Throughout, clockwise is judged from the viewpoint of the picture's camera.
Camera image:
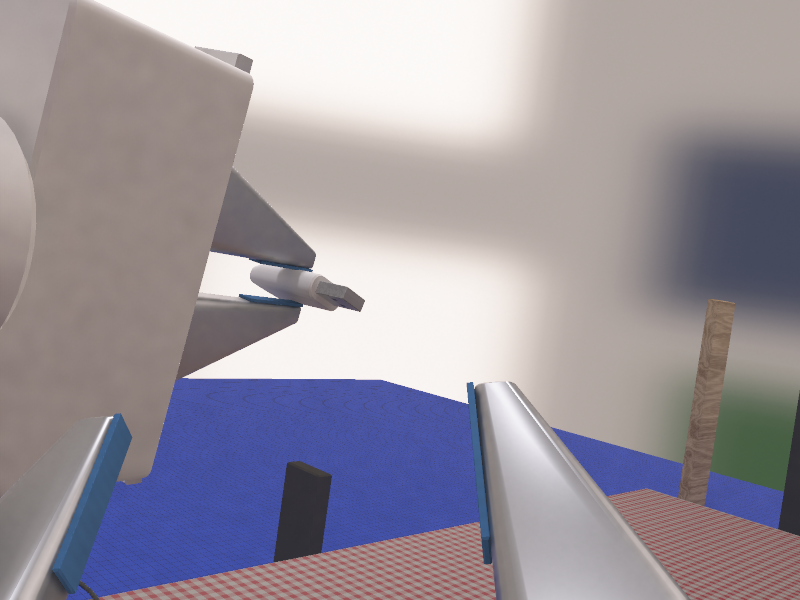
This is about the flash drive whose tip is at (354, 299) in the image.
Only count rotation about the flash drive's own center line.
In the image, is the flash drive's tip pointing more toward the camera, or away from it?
Toward
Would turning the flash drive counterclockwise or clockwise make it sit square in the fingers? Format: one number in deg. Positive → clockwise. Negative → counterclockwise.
-18
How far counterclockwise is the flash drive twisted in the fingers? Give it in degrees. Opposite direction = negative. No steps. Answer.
-18
